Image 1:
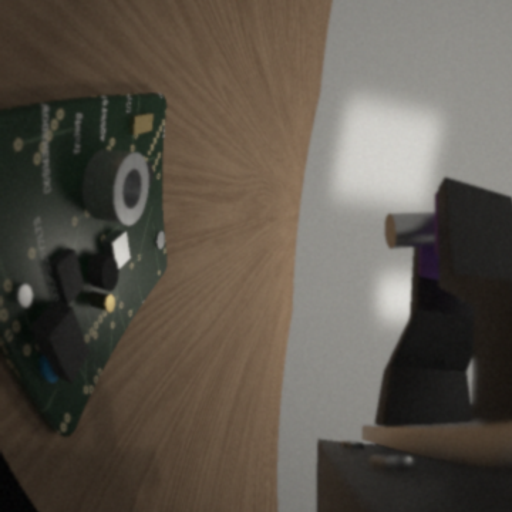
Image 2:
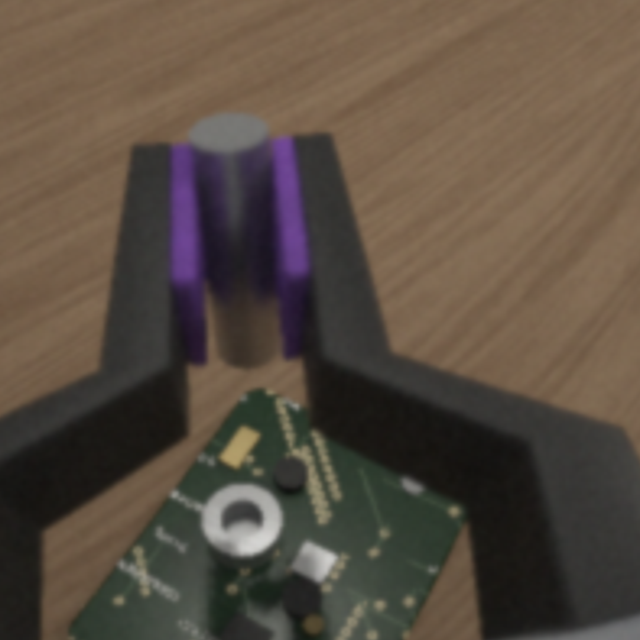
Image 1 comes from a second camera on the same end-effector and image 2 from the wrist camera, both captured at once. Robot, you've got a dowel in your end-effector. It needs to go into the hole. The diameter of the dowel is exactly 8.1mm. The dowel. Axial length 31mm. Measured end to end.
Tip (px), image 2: (247, 345)
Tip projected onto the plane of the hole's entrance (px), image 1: (137, 198)
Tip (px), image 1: (389, 231)
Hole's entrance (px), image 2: (242, 519)
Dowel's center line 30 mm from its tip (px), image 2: (229, 138)
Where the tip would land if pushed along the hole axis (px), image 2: (259, 517)

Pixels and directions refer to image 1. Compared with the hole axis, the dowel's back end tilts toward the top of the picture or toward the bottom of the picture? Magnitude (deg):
Up, 8.6°

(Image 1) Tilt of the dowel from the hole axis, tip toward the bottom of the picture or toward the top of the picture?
Down

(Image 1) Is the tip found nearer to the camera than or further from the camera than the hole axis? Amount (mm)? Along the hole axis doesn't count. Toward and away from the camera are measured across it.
Further, 2.9 mm
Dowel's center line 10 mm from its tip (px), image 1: (429, 229)
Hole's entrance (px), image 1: (132, 189)

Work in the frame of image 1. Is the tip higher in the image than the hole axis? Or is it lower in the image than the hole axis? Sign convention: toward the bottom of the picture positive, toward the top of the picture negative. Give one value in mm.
1.8

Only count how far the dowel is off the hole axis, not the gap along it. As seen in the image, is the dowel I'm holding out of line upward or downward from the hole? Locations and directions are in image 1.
downward
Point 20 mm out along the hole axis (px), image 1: (207, 199)
